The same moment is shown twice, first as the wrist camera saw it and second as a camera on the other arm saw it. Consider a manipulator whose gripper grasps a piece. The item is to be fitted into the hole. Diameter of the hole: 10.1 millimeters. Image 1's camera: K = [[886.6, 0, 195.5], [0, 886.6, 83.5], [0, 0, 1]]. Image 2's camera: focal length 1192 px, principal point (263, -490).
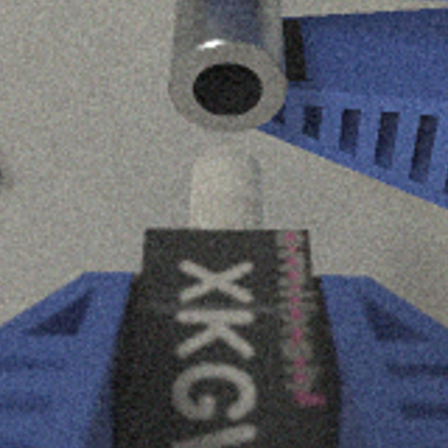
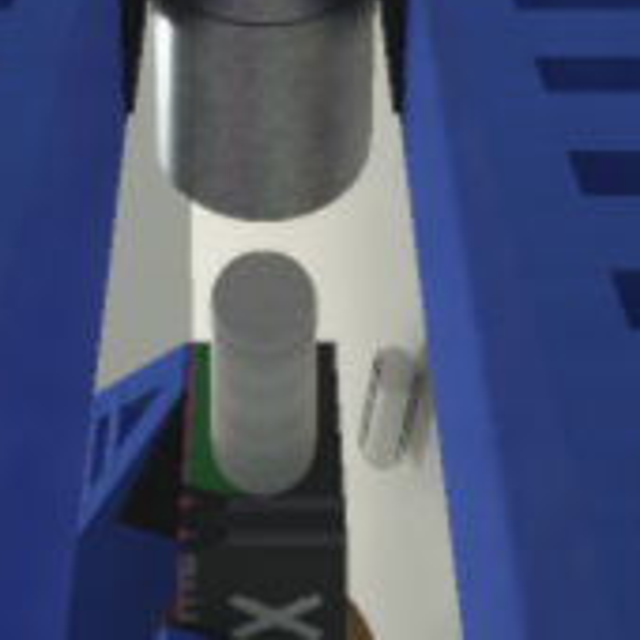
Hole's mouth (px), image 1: (227, 90)
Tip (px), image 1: (227, 170)
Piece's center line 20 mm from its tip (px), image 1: (226, 294)
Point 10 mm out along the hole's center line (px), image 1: (227, 136)
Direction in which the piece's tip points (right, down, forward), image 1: [0.03, -0.62, 0.78]
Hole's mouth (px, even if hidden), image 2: (263, 134)
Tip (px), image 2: (263, 294)
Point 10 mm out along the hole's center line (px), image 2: (263, 232)
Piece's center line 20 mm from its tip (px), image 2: (263, 468)
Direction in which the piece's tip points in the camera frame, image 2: [0.00, -0.96, -0.29]
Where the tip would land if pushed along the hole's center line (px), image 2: (263, 134)
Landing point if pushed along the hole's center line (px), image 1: (227, 90)

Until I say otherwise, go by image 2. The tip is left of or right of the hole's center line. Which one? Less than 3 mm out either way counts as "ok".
ok

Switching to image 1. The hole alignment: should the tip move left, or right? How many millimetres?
0.0 mm
